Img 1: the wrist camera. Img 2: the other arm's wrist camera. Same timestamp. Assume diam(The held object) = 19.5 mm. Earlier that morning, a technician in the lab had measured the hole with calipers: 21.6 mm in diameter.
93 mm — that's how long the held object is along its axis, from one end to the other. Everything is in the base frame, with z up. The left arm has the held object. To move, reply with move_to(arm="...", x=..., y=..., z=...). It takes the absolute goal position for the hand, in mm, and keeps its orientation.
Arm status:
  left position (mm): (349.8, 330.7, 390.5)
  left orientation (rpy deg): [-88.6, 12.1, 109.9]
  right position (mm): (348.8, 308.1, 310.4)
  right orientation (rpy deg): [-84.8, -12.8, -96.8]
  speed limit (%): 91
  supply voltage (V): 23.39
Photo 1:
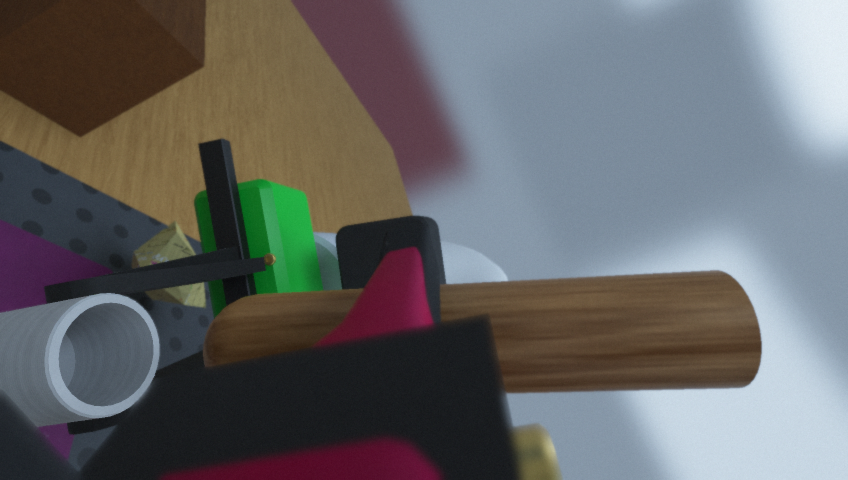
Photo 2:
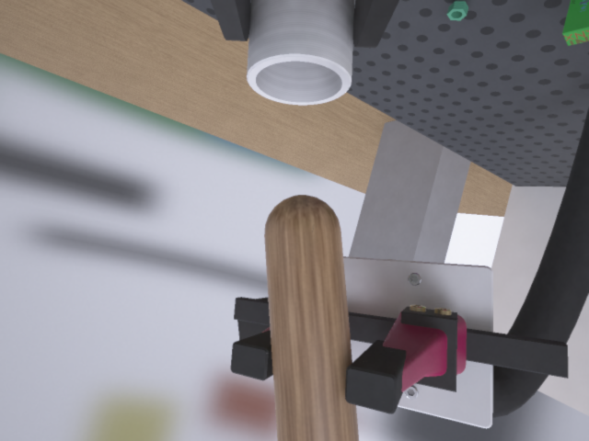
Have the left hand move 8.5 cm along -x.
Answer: move_to(arm="left", x=264.8, y=330.7, z=390.5)
